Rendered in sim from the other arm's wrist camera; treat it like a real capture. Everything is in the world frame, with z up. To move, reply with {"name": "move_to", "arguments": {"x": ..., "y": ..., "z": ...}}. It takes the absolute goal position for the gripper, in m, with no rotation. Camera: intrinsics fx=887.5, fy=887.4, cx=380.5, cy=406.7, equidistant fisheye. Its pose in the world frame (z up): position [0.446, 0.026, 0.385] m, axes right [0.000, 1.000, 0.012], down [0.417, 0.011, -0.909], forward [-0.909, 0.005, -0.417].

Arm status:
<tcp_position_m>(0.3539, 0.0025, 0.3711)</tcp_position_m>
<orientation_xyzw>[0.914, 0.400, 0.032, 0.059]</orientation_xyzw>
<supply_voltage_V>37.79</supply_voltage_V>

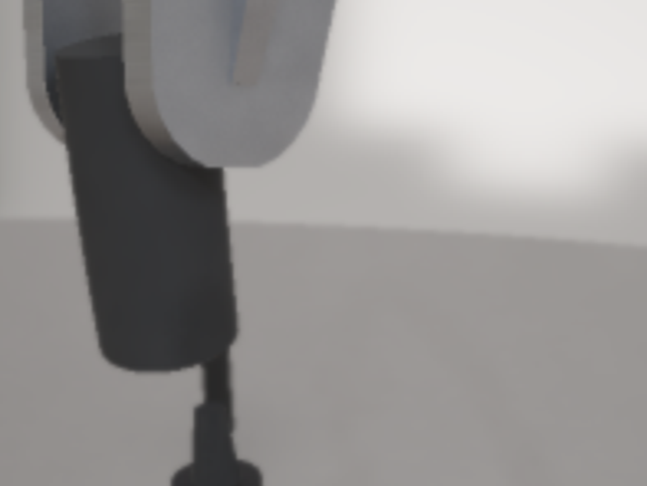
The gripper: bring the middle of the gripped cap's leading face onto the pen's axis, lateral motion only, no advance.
{"name": "move_to", "arguments": {"x": 0.3499, "y": 0.0058, "z": 0.3711}}

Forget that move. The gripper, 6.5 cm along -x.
{"name": "move_to", "arguments": {"x": 0.2889, "y": 0.0025, "z": 0.3711}}
